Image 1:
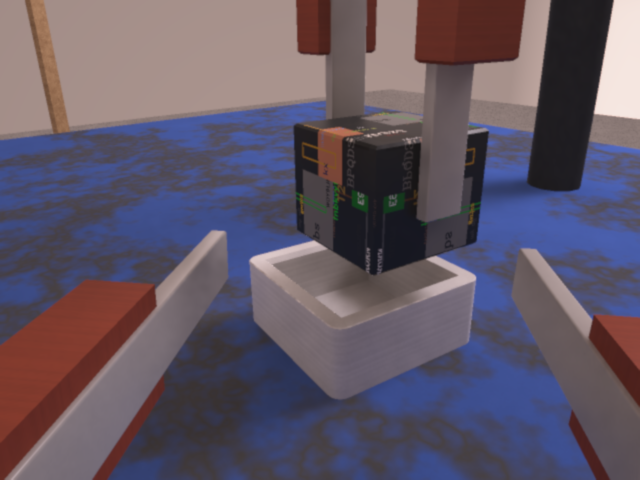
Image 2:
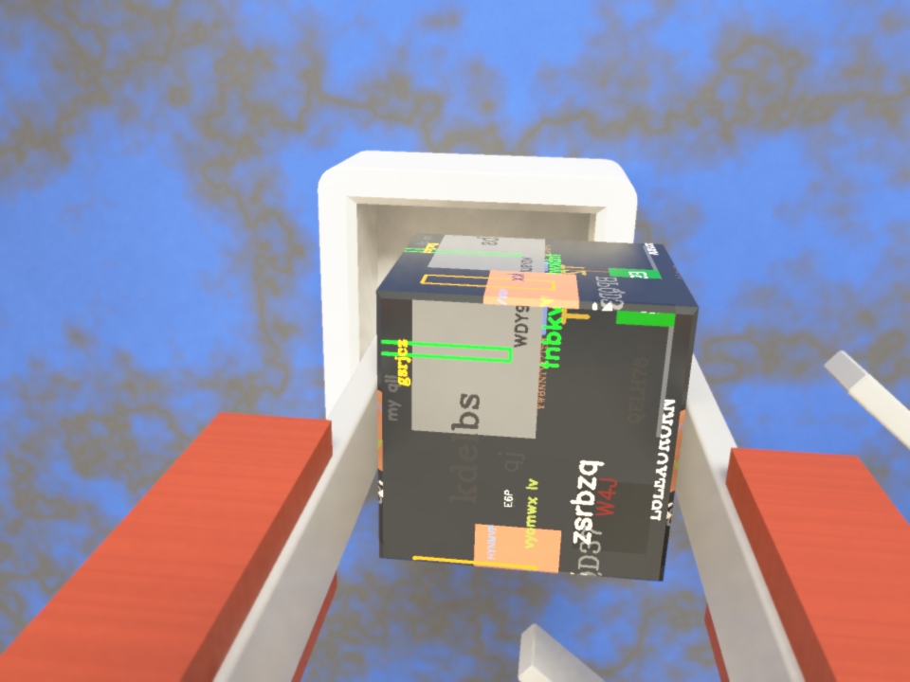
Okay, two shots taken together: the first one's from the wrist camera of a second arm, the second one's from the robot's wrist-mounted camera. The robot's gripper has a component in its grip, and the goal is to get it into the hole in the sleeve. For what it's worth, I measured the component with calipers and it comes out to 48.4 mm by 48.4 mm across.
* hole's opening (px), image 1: (358, 267)
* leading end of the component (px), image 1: (383, 237)
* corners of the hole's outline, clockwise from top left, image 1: (271, 260), (369, 233), (451, 274), (342, 313)
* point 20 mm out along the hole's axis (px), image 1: (358, 222)
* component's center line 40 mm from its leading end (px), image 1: (387, 133)
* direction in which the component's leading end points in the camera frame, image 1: [0.01, 0.92, 0.39]
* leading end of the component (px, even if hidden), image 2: (531, 351)
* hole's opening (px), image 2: (470, 325)
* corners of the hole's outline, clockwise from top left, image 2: (354, 205), (597, 215), (578, 437), (358, 422)
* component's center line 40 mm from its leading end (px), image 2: (526, 437)
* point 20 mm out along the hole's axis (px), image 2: (461, 356)
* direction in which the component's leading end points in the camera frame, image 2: [0.11, -0.34, 0.93]
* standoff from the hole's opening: 18 mm
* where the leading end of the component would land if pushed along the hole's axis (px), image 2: (533, 324)
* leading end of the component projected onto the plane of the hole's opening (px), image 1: (382, 279)

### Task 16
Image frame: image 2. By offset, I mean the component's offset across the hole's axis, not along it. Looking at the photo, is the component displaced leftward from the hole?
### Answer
No

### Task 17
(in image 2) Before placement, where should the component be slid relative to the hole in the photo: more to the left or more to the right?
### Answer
It should be slid more to the left.

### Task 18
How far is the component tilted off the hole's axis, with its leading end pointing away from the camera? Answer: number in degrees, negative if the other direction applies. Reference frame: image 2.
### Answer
0

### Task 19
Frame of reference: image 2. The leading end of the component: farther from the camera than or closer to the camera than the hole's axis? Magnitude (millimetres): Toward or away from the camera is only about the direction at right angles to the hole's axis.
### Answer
closer, 3 mm

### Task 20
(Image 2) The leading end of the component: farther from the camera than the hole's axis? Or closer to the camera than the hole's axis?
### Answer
closer

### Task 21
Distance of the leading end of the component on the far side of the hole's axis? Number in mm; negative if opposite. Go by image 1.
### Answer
-11

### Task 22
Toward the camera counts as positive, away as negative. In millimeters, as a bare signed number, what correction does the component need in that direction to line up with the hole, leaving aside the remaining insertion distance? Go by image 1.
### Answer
-11
